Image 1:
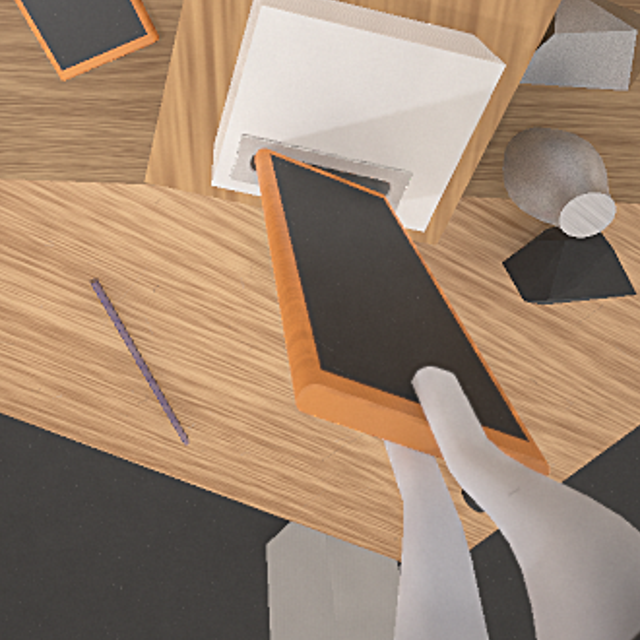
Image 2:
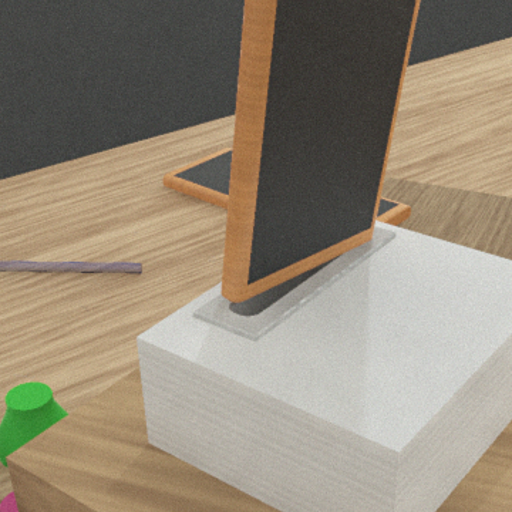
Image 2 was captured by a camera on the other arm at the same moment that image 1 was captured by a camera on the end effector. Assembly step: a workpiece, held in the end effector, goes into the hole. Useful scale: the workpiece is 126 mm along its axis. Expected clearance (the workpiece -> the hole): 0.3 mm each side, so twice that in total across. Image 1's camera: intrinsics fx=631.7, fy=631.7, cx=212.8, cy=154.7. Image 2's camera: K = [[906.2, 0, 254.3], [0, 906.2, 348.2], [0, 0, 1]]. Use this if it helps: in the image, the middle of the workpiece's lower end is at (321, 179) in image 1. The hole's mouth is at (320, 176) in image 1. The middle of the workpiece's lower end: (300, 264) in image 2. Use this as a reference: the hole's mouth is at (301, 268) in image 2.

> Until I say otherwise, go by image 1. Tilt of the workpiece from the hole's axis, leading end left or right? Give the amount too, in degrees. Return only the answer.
left, 4°
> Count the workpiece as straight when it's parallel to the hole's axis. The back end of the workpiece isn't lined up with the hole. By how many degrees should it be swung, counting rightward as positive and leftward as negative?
-4°
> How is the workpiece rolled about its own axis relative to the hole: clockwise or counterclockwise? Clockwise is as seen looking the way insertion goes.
clockwise
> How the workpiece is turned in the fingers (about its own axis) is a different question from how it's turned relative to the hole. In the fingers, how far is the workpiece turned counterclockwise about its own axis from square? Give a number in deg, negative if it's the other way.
-1
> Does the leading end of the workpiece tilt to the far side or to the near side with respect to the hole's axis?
far side
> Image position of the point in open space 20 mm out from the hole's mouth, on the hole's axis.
(327, 206)
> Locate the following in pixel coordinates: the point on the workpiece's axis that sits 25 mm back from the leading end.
(332, 208)
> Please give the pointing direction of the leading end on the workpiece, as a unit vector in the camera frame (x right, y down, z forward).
[0.00, -0.36, 0.93]
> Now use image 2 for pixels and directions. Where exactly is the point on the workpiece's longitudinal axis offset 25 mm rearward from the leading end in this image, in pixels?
(312, 181)
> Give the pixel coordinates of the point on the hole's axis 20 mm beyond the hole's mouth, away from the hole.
(302, 199)
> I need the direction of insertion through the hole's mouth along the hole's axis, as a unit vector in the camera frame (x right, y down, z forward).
[0.02, 0.83, 0.56]
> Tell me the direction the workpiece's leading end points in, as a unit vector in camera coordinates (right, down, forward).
[-0.09, 0.77, 0.63]
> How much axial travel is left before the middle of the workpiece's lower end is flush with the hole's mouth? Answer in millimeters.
1.2 mm
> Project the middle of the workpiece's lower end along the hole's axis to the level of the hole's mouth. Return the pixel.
(300, 268)
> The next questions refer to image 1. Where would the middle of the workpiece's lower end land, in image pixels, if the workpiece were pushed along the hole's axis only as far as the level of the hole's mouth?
(320, 177)
